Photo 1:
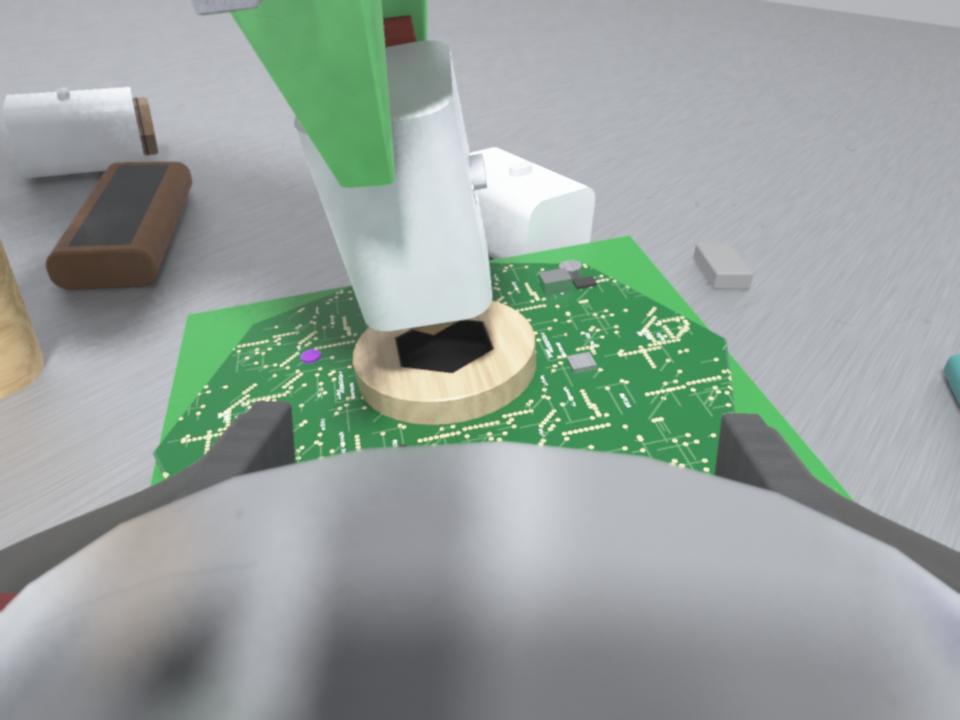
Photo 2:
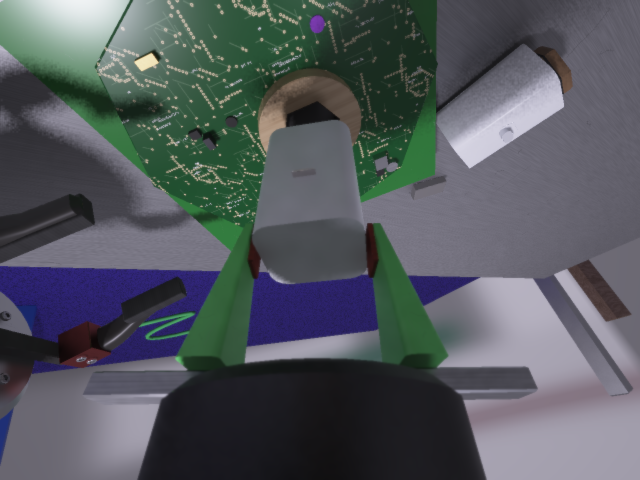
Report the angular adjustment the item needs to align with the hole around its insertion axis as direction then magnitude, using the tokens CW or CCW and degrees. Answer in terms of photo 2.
CCW 10

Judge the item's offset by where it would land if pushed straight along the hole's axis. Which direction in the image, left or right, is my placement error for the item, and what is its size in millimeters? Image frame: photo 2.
Left, 2 mm

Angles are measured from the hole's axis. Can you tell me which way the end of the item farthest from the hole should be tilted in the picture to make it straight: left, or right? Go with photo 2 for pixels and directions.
Right

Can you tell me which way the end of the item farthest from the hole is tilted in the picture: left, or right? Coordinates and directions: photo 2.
Left

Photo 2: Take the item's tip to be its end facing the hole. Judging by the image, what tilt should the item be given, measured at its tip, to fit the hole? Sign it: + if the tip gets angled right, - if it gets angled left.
-10°

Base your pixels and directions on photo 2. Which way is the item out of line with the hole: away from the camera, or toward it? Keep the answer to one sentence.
It is out of line toward the camera.

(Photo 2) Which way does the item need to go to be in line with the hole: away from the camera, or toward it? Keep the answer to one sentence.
It needs to go away from the camera.

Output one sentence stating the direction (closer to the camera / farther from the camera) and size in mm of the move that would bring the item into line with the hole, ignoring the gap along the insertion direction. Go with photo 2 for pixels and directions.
Move it 1 mm farther from the camera.

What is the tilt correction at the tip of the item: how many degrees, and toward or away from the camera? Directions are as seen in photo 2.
5° toward the camera
